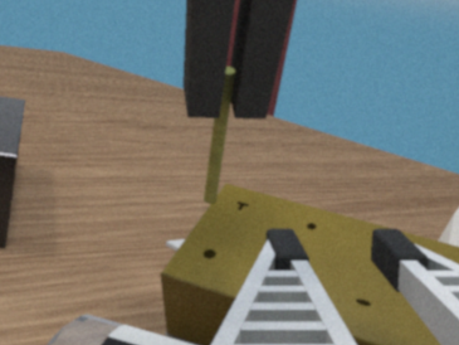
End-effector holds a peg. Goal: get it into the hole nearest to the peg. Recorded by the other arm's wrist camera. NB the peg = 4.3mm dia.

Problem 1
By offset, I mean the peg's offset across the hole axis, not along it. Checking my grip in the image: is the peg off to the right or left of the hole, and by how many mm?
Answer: Right, 1 mm

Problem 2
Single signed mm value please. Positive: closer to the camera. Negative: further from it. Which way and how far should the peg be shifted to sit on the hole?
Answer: -1

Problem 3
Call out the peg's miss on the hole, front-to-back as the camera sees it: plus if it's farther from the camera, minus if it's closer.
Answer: -1 mm

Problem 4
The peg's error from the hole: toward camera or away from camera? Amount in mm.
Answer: Toward camera, 1 mm.

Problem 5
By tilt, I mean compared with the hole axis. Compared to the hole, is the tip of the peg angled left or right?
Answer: Left.
